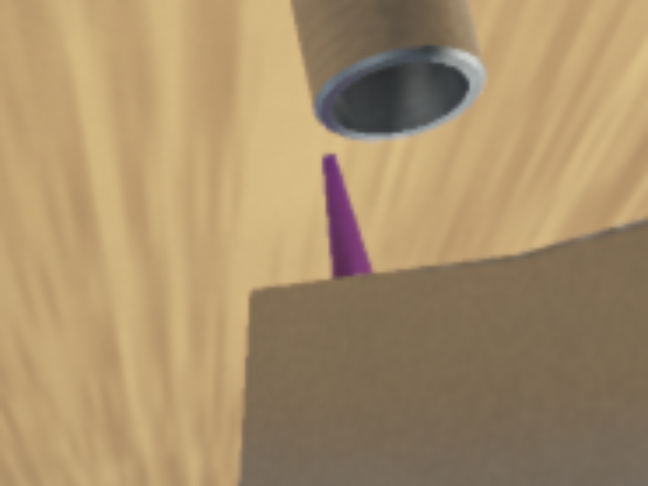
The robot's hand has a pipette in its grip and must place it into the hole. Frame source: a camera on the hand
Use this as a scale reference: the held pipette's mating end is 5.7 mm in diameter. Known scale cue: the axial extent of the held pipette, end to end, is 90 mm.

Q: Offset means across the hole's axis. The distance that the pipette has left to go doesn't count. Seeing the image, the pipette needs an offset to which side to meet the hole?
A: The right
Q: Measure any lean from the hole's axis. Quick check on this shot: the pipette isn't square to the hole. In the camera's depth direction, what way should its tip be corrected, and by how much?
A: Away from the camera, 12.0°
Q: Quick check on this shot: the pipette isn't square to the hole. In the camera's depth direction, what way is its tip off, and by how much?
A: Toward the camera, 12.0°
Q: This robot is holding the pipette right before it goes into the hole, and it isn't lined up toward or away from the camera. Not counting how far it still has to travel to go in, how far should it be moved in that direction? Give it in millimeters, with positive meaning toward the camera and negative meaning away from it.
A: +6.0 mm
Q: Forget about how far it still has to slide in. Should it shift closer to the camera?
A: Yes
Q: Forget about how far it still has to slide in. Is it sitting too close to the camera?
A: No
